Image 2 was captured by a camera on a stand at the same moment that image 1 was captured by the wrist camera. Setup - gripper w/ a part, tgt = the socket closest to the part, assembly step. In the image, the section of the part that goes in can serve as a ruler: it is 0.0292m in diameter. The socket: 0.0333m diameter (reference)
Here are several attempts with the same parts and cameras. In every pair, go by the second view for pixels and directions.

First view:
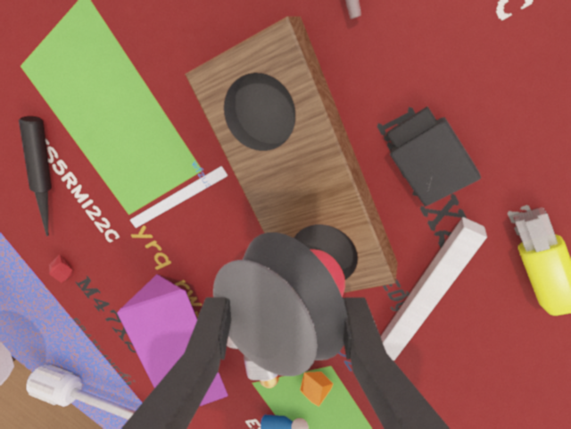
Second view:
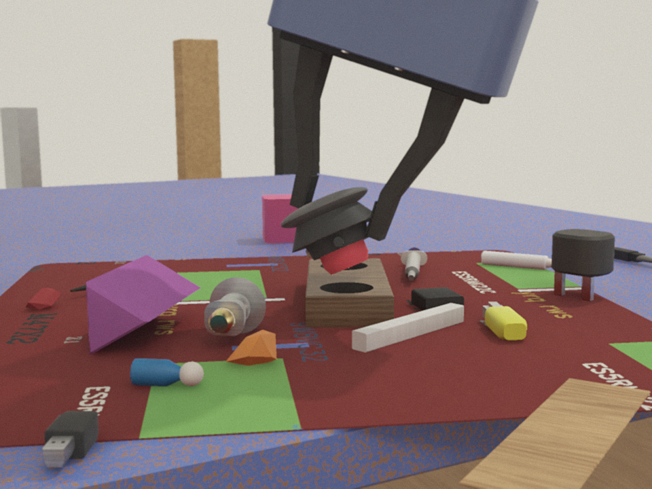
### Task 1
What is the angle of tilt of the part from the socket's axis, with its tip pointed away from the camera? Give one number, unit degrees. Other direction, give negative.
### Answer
-11

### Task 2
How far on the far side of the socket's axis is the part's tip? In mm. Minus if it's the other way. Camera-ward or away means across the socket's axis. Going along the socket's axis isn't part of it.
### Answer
-3.0
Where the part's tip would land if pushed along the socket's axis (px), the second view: (349, 288)

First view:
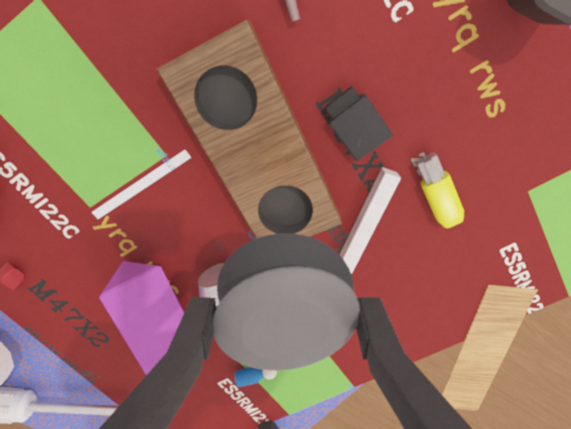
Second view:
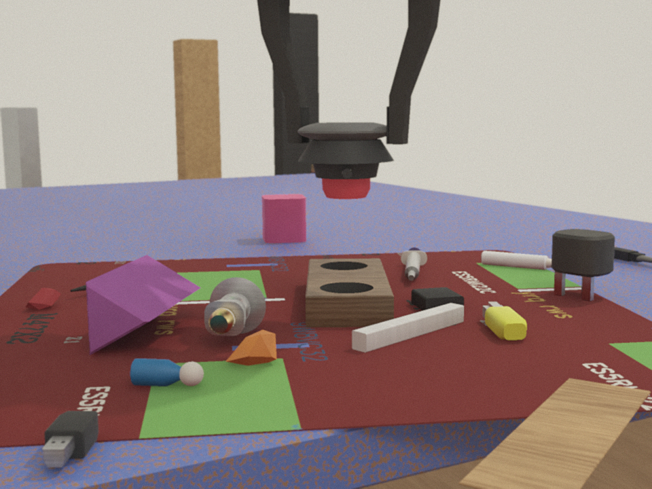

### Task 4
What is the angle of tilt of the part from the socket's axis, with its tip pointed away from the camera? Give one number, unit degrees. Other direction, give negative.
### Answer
0

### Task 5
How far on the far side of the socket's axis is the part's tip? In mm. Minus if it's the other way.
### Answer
0.0
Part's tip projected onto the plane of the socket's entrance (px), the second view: (346, 287)

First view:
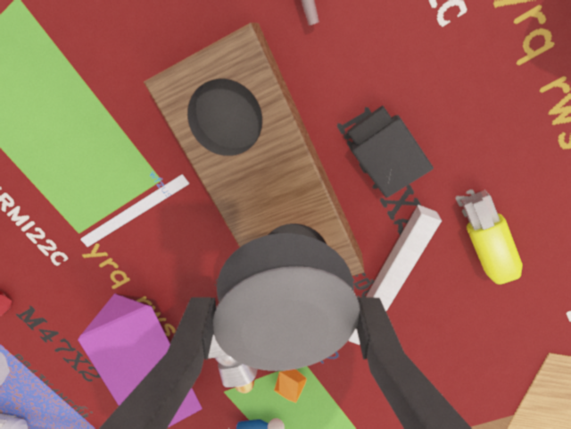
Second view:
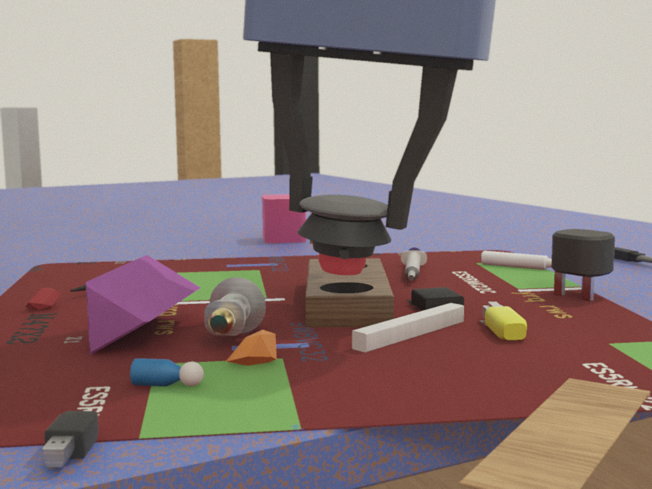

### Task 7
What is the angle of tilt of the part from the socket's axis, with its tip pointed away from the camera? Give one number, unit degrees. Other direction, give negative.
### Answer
+3

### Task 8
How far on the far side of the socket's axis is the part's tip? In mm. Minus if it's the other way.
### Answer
+2.0
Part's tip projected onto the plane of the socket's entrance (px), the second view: (341, 286)

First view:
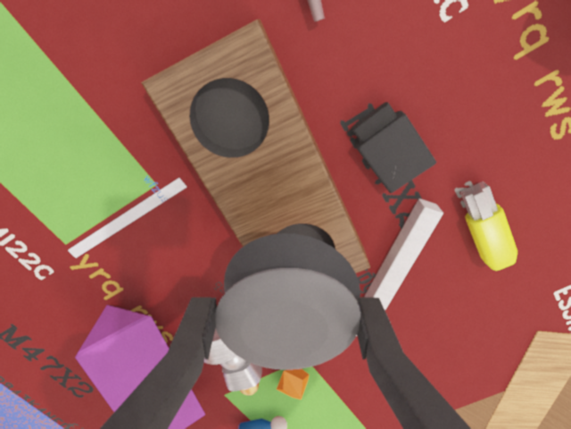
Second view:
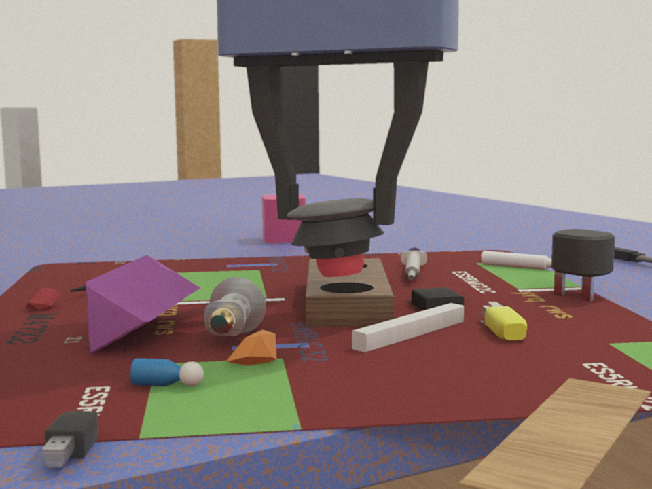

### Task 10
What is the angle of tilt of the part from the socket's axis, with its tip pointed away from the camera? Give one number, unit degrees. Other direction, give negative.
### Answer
-3

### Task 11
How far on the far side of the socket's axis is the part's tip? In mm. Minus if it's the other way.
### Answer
+1.4
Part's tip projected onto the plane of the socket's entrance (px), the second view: (341, 287)
